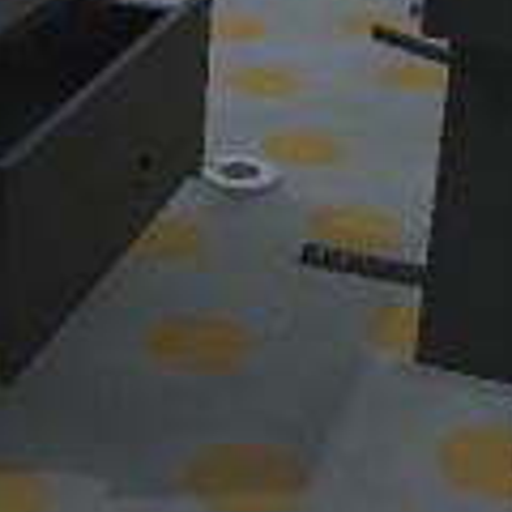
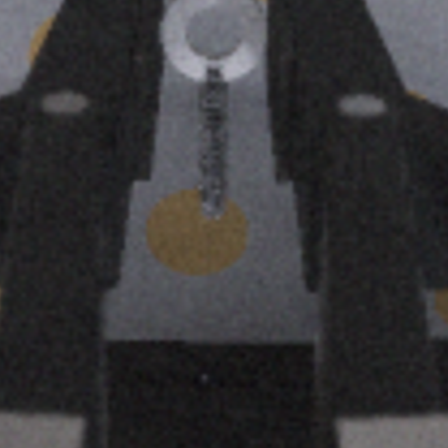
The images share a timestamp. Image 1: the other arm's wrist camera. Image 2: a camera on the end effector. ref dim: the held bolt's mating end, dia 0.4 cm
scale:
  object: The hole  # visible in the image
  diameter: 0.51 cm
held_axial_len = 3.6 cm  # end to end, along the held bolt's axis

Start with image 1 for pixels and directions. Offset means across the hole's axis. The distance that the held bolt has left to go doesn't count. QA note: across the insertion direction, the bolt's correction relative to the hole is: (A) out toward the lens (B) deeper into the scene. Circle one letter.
A
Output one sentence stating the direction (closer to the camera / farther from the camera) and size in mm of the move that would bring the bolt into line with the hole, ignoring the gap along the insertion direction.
Move it 3.5 mm closer to the camera.
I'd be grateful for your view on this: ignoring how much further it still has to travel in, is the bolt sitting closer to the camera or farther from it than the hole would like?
farther
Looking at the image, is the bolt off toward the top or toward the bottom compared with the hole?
It's off toward the bottom of the image.
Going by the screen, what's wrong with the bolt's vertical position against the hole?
It's low
